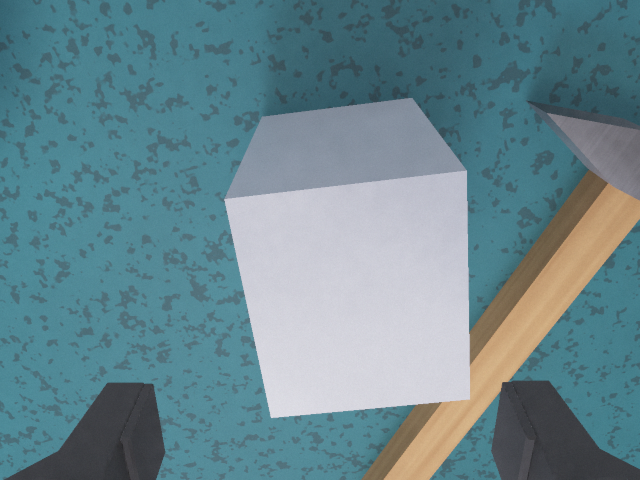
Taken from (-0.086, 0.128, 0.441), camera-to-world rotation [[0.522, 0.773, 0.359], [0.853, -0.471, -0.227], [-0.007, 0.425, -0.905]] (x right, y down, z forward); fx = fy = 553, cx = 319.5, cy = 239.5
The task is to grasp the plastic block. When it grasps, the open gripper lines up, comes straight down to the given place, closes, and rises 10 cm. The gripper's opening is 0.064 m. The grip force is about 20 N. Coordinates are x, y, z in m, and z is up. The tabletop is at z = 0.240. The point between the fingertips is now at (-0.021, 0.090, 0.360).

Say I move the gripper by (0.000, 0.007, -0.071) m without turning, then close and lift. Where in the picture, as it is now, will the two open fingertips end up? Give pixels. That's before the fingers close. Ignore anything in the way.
(241, 240) and (451, 238)

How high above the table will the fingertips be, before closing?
0.049 m

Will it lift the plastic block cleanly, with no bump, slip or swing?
Yes.

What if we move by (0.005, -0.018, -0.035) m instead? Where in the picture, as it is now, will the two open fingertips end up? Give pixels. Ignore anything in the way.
(154, 361) and (402, 360)

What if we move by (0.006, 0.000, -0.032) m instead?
(211, 341) and (469, 340)

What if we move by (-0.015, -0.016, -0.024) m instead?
(92, 324) and (373, 323)

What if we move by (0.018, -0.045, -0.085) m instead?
(156, 331) and (334, 330)

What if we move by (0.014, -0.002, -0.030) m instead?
(223, 370) and (478, 369)
